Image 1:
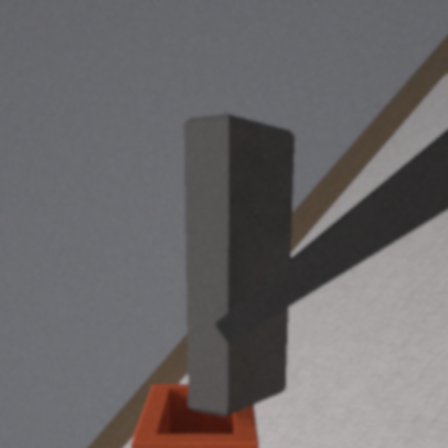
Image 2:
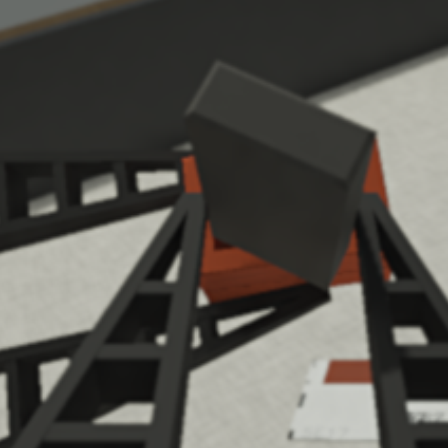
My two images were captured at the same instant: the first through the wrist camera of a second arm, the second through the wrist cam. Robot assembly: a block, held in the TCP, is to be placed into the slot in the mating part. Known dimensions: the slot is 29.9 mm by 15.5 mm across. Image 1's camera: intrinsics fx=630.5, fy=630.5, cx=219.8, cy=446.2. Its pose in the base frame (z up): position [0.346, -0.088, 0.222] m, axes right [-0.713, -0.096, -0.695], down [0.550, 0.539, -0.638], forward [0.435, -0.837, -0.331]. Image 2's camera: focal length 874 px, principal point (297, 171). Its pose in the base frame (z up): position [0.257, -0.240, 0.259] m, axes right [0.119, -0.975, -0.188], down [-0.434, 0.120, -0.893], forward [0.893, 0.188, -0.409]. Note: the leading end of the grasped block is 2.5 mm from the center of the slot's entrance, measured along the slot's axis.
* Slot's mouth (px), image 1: (199, 409)
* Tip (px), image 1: (239, 401)
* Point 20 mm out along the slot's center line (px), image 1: (197, 316)
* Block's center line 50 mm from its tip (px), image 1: (242, 140)
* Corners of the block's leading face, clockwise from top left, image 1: (194, 410), (251, 389), (280, 393), (226, 416)
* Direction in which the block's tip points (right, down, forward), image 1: [0.00, 0.95, 0.33]
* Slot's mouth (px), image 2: (287, 202)
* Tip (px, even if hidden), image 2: (280, 242)
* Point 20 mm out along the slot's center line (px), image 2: (281, 162)
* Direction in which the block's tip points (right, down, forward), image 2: [-0.02, 0.38, 0.93]
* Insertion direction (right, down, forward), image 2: [0.04, 0.37, 0.93]
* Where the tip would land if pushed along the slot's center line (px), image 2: (281, 246)
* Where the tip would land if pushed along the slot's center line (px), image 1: (239, 413)

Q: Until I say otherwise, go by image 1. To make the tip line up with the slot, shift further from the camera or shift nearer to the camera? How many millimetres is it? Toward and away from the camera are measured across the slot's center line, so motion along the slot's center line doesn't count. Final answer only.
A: Further, 2 mm

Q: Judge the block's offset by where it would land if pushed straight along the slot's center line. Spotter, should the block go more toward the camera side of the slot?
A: No

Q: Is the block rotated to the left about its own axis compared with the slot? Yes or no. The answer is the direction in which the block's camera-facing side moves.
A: Yes

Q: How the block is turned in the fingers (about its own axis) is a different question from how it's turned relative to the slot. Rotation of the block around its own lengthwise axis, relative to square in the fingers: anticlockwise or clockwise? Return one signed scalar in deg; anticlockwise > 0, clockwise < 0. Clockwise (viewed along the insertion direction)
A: -26.2

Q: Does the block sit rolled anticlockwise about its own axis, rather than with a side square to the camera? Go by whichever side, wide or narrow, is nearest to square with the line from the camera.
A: No

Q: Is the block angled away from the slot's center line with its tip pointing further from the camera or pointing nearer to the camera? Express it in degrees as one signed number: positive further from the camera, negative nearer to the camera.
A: -3.3

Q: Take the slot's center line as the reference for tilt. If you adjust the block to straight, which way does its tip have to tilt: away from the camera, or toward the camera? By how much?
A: Away from the camera, 3.3 degrees

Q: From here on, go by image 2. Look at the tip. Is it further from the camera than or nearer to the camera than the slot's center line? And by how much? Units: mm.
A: Nearer, 9 mm

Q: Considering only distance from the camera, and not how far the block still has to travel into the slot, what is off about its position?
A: It is too close to the camera
